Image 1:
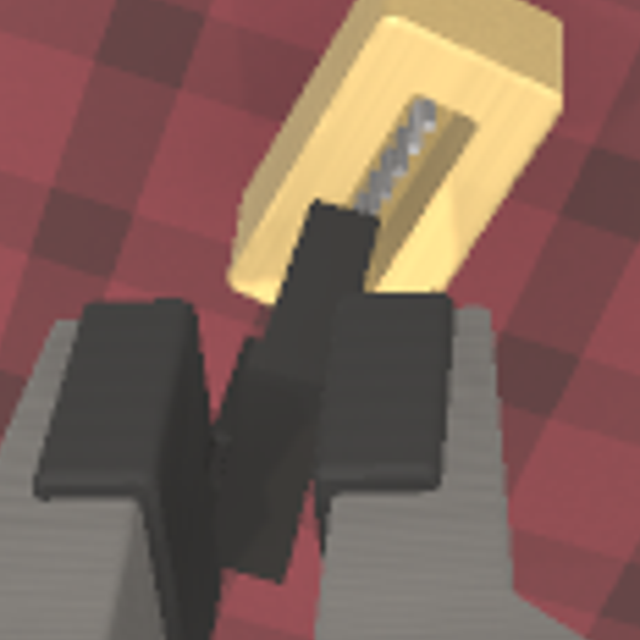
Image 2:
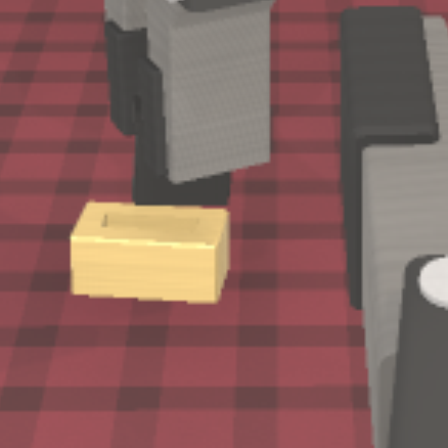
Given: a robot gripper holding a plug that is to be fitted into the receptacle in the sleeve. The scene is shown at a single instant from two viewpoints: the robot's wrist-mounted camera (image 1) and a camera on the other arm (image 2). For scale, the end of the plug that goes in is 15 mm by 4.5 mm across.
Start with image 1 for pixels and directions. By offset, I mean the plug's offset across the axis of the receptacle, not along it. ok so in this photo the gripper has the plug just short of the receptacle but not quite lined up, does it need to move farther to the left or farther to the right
farther to the right

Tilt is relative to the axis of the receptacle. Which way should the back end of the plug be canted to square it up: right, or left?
It should be canted right.

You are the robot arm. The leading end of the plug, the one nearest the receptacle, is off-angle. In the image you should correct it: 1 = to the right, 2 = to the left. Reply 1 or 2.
2

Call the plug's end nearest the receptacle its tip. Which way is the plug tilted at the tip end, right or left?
Right

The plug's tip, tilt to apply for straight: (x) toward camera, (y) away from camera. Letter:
y

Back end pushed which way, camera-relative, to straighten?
Toward the camera.

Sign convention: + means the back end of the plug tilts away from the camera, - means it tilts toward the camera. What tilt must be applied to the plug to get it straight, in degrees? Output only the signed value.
-4

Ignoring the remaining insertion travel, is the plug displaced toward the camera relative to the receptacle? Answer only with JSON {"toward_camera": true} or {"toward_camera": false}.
{"toward_camera": false}

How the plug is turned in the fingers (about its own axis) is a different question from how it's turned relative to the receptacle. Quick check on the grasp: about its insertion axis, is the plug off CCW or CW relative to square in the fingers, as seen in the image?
CW

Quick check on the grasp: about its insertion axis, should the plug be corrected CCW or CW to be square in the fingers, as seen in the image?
CCW

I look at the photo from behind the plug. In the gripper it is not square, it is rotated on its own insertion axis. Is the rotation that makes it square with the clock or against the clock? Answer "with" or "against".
against

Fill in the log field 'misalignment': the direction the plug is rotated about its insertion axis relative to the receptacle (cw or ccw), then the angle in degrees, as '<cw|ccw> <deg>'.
ccw 15

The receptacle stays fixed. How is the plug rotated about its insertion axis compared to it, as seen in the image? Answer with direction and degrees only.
counterclockwise 15 degrees
